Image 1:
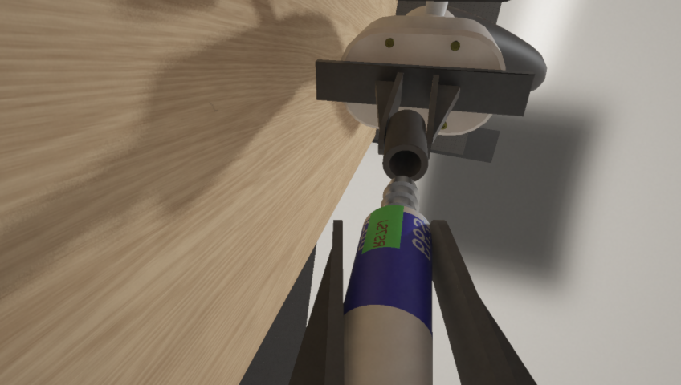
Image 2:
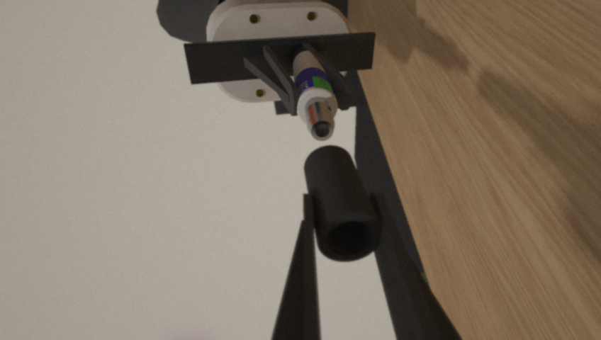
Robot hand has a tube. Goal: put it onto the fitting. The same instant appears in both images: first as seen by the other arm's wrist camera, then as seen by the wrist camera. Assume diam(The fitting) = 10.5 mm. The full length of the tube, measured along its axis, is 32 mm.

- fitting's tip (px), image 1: (402, 187)
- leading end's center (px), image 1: (405, 164)
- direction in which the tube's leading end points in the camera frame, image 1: [-0.16, 0.54, -0.83]
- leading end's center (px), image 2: (328, 166)
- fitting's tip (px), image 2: (322, 131)
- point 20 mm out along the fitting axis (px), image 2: (328, 159)
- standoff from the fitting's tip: 19.7 mm
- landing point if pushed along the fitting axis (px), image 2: (322, 137)
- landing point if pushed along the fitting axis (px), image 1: (401, 195)
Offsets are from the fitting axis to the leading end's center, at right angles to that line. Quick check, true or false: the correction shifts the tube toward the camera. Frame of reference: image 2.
True
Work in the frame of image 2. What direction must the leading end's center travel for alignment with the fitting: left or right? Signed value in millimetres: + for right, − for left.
0.6
